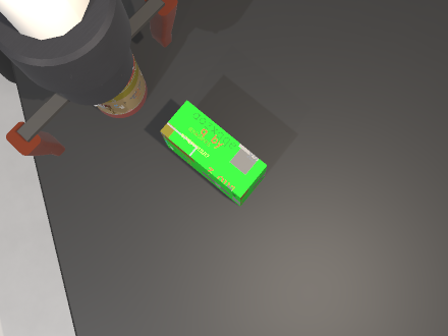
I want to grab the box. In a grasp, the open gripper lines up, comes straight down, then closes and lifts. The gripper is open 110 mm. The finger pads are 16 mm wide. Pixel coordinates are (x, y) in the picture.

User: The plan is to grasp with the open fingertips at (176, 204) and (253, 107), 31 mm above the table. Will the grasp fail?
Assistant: No
